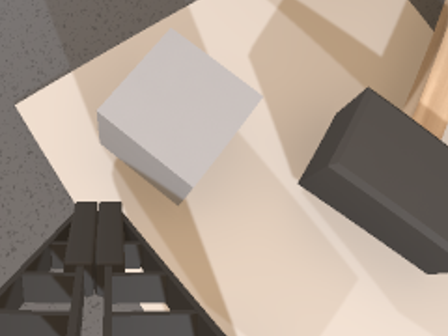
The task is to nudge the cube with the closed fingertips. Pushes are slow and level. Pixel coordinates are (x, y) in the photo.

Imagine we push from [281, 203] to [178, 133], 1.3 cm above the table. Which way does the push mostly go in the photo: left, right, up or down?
left

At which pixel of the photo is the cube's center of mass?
[175, 121]

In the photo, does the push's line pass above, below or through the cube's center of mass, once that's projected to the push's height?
Through it

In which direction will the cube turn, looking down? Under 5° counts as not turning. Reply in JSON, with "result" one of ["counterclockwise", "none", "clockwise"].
{"result": "none"}
